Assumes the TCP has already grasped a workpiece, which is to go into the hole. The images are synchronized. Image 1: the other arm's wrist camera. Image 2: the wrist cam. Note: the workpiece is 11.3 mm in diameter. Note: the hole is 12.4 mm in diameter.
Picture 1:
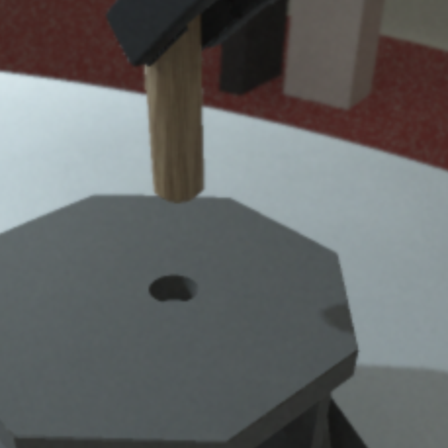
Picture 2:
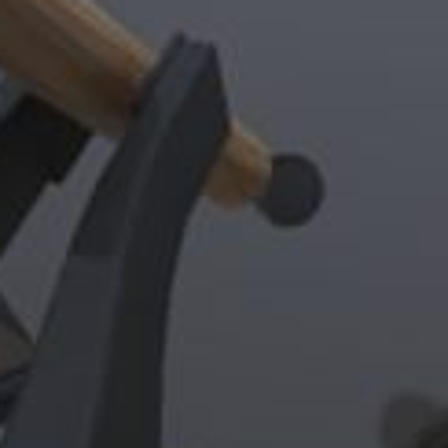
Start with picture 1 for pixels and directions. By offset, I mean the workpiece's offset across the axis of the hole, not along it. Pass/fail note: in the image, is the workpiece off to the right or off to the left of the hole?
Off to the right

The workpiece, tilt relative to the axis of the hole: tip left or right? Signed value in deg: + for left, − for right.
-3

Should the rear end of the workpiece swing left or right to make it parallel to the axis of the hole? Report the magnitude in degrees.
Right, 3 degrees
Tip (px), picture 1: (179, 195)
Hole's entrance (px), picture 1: (173, 288)
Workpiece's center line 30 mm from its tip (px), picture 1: (173, 67)
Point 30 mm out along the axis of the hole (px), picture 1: (173, 178)
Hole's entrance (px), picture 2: (287, 190)
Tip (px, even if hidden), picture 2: (237, 172)
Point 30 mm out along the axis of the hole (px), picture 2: (233, 153)
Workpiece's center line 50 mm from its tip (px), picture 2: (89, 68)
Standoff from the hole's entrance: 26.6 mm
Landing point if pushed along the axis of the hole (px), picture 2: (285, 203)
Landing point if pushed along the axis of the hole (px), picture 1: (178, 292)
